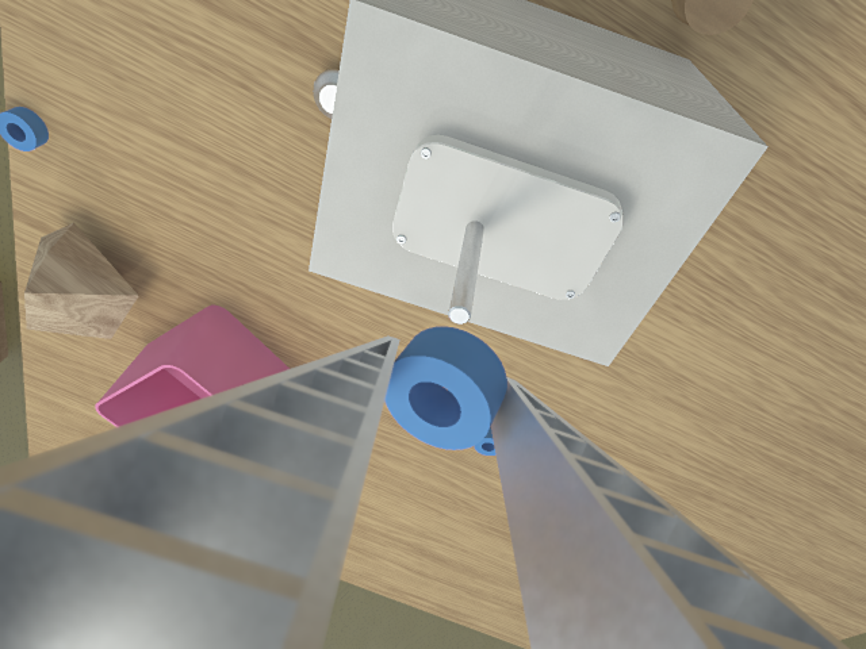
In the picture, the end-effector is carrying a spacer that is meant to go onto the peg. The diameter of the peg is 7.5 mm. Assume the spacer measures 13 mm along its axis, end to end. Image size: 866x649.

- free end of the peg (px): (459, 316)
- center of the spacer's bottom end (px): (455, 372)
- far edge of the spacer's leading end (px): (447, 410)
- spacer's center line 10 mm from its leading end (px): (439, 397)
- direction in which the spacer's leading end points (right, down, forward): [0.40, -0.51, 0.76]
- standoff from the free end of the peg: 42 mm
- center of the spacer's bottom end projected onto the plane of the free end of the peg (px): (471, 277)
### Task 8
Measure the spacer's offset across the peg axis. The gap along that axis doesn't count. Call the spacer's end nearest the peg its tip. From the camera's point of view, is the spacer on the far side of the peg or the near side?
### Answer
The near side
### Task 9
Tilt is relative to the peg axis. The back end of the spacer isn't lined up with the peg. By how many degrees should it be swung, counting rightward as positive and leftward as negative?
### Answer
+15.7°
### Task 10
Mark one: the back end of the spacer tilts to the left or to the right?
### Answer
left
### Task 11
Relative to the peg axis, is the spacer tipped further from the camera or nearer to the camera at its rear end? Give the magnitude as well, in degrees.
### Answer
nearer, 4.0 deg
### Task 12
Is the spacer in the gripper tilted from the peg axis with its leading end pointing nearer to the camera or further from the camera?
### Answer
further
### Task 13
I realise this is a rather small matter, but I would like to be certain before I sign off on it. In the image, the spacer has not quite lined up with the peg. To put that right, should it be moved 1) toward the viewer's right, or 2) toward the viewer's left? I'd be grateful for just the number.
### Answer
2
